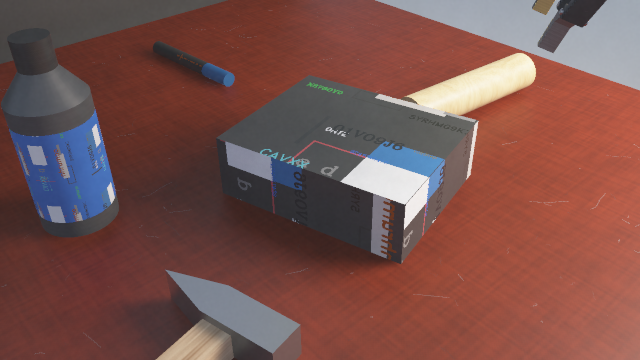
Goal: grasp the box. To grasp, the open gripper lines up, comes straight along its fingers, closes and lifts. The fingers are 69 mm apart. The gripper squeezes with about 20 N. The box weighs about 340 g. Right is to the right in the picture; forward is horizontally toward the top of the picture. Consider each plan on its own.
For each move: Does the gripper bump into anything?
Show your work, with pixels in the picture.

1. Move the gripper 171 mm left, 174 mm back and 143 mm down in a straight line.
Path of the gripper's tip: [541, 28] to [314, 341]
Height above the table: 144 mm to 2 mm
After 172 mm, a finger hits the box at [424, 179].
Answer: Yes.

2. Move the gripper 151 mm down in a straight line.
Path of the gripper's tip: [541, 28] to [509, 192]
Height above the table: 144 mm to -7 mm
After 144 mm, a finger hits the table at [515, 162].
Answer: Yes.

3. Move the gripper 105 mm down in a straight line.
Path of the gripper's tip: [541, 28] to [518, 147]
Height above the table: 144 mm to 40 mm
Nothing is in the way.
Answer: No.

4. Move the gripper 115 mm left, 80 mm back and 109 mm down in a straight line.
Path of the gripper's tip: [541, 28] to [390, 211]
Height above the table: 144 mm to 35 mm
After 142 mm, a finger hits the box at [432, 149].
Answer: Yes.
